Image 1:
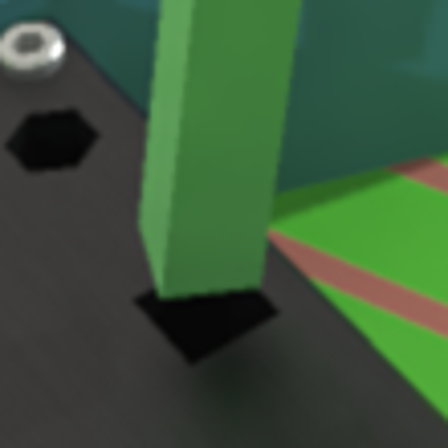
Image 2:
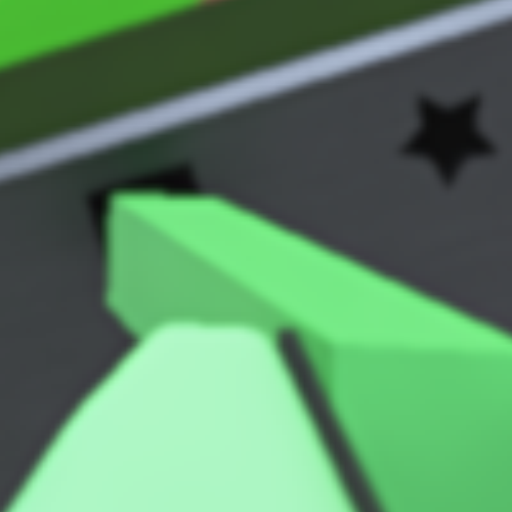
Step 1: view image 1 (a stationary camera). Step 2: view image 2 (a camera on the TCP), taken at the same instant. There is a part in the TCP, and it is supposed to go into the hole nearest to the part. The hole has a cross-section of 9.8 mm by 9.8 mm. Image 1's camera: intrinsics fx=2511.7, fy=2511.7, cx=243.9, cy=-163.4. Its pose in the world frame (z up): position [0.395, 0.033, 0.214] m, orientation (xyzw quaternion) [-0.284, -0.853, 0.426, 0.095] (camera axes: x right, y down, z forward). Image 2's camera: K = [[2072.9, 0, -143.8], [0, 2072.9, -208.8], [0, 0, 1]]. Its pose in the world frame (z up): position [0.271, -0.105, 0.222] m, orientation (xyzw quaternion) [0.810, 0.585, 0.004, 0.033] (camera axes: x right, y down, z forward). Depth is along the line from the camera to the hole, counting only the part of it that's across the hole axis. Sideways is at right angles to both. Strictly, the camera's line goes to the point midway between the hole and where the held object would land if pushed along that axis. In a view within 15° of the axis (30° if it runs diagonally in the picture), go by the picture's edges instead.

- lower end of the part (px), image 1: (199, 254)
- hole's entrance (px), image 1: (206, 306)
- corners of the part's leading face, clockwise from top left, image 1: (139, 223), (236, 213), (260, 286), (160, 297)
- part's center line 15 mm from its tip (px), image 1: (214, 130)
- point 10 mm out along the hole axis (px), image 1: (195, 230)
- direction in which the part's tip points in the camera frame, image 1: [-0.10, 0.80, 0.59]
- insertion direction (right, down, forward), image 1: [0.08, 0.78, 0.62]
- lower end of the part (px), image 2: (163, 252)
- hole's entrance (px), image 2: (154, 230)
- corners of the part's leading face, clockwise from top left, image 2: (111, 195), (217, 201), (214, 308), (108, 303)
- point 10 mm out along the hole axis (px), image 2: (167, 262)
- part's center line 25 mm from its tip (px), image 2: (210, 287)
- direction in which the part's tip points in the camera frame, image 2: [0.01, 0.12, 0.99]
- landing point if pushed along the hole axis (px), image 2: (154, 230)
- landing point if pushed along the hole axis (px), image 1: (206, 306)
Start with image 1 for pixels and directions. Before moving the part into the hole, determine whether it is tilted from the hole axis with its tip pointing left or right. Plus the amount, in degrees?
10° left
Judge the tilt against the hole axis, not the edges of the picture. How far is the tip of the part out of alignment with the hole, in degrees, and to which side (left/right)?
10 degrees, left
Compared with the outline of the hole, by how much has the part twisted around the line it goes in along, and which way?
Clockwise, 21°.
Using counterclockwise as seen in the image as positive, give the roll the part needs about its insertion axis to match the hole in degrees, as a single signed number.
21
